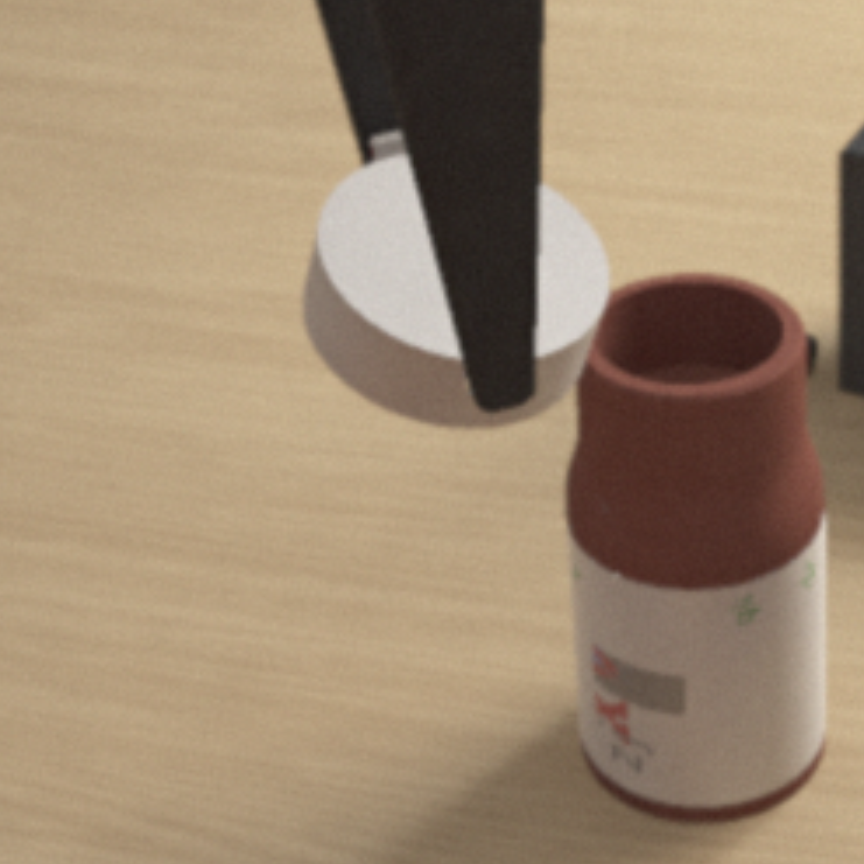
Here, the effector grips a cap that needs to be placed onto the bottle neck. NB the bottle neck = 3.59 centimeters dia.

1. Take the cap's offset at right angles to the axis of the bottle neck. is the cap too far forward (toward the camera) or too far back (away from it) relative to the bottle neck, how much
too far forward, 19.9 mm
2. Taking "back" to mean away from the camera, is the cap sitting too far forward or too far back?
too far forward
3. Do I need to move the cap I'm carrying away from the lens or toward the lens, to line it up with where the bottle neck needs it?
I need to move it away from the lens.
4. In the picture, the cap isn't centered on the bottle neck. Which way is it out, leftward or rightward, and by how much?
Leftward, 35.9 mm
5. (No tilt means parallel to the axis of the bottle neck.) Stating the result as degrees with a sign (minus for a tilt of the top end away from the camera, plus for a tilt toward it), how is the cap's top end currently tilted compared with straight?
+12°
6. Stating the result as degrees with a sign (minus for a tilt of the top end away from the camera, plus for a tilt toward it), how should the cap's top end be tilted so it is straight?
-12°
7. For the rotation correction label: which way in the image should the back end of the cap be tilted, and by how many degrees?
Left, 16°
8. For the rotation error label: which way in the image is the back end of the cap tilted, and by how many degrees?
Right, 16°
